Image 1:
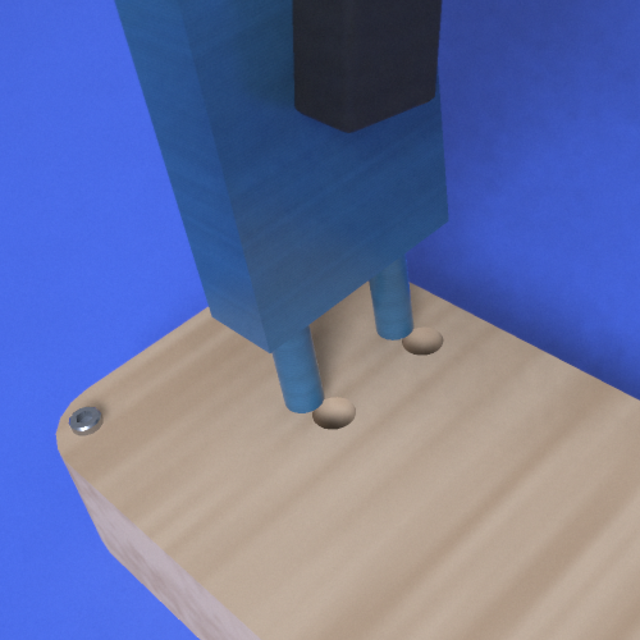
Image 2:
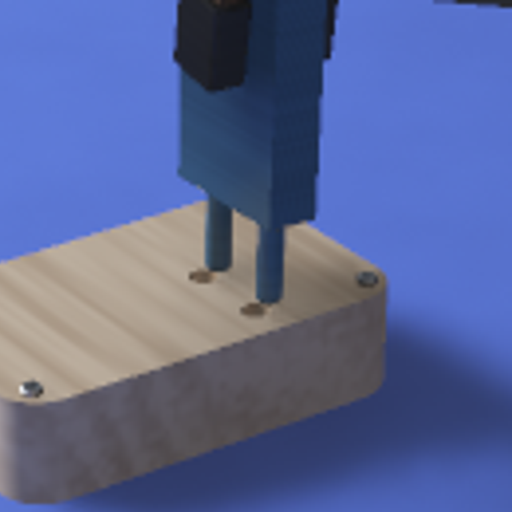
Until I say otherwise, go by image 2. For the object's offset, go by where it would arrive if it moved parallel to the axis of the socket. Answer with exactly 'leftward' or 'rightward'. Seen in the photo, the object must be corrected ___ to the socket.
leftward

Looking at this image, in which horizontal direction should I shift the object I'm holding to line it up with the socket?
To the left.

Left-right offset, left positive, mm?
-3 mm

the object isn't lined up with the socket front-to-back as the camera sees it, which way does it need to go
forward, toward the camera

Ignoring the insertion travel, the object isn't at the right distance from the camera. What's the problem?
It's too far from the camera.

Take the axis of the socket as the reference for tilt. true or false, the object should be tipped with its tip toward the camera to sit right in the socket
false

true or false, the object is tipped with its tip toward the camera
true
